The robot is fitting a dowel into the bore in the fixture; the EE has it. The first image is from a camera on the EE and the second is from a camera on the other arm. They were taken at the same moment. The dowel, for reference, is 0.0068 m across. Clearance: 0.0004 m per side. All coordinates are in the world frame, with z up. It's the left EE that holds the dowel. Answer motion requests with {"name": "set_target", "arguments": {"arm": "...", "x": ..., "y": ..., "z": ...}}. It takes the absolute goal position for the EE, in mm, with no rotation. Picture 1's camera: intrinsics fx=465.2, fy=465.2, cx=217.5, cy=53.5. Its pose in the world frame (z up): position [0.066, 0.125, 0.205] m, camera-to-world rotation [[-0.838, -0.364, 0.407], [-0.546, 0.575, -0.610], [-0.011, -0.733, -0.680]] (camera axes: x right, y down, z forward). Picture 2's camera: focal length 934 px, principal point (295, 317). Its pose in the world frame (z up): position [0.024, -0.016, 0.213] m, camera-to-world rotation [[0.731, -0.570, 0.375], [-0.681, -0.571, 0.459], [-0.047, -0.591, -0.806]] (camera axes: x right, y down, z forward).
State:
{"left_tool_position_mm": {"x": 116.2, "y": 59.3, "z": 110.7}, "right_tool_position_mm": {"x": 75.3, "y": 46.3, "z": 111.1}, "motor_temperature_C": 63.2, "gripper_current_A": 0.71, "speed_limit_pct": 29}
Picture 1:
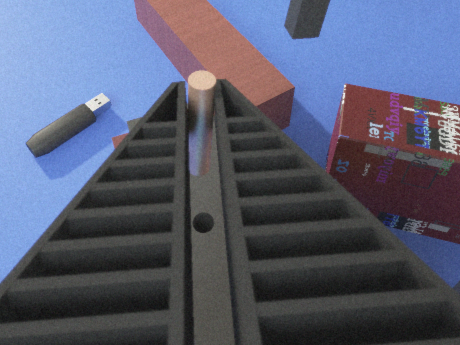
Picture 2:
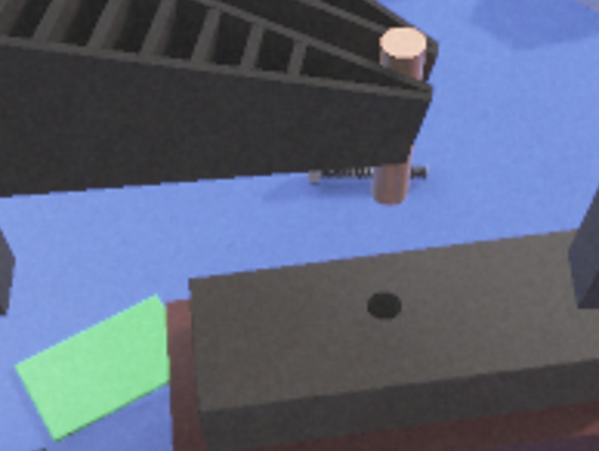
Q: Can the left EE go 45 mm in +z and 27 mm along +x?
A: {"name": "set_target", "arguments": {"arm": "left", "x": 143.2, "y": 59.3, "z": 155.7}}
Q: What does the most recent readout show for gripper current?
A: 0.71 A
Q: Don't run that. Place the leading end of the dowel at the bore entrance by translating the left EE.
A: {"name": "set_target", "arguments": {"arm": "left", "x": 116.1, "y": 59.0, "z": 76.3}}
